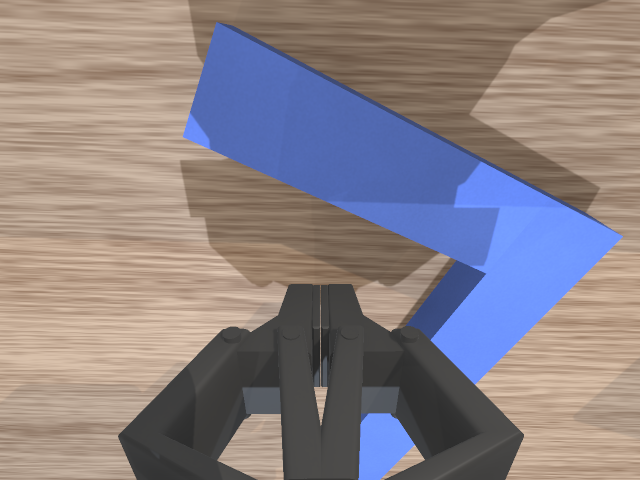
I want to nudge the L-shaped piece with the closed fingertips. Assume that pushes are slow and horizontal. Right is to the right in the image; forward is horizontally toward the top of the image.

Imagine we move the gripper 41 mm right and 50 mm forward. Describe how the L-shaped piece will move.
It slides, and turns clockwise by about 15° (seen from above).
